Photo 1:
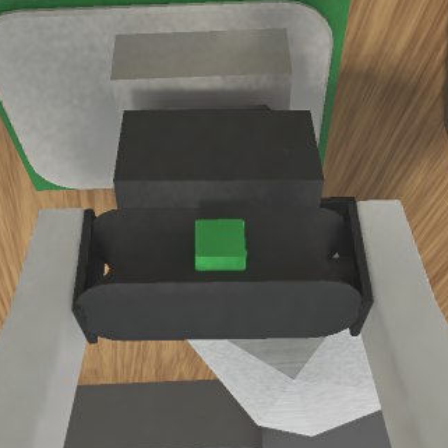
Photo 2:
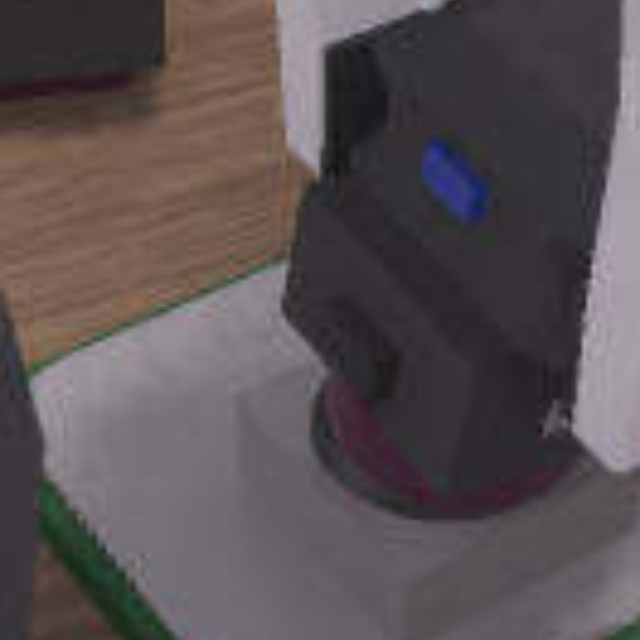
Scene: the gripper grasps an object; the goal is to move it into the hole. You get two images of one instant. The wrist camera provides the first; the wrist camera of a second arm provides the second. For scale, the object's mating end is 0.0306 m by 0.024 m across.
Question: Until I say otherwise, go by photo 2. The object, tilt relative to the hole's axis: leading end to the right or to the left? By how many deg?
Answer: Left, 7 degrees

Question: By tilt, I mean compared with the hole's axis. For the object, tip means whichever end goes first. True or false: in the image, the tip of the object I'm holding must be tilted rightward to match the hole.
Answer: True

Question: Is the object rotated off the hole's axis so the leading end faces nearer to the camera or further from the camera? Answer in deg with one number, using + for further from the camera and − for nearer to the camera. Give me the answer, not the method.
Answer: -6

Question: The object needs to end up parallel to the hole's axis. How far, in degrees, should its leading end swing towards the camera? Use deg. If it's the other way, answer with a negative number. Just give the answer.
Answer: -6

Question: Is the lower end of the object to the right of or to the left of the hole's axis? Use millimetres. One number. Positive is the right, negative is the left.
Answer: +1.4

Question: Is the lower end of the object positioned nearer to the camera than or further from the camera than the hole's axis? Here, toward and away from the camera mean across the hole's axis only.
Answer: Nearer

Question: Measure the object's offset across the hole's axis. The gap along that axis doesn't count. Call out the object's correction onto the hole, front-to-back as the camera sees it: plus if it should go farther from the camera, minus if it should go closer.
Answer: +1.6 mm

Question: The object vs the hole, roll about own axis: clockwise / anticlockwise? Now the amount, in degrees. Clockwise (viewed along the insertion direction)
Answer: Clockwise, 3 degrees

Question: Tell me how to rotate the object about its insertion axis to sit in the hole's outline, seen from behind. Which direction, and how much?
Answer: Counterclockwise, 3 degrees
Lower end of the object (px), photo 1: [216, 140]
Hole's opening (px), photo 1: [206, 135]
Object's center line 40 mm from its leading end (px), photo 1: [220, 299]
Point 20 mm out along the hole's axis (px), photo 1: [207, 214]
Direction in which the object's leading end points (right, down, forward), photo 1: [-0.04, -0.70, 0.72]
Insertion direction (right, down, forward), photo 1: [-0.04, -0.81, 0.59]
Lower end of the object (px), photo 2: [452, 425]
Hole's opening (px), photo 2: [440, 424]
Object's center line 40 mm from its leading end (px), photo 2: [519, 148]
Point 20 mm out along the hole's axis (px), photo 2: [448, 301]
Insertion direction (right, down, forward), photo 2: [-0.05, 0.77, 0.64]
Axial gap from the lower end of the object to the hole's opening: 1.6 mm
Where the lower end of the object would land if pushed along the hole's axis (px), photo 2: [451, 435]
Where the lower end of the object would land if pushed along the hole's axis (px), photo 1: [216, 135]

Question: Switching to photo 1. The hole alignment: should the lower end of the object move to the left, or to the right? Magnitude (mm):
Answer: Left, 2.1 mm
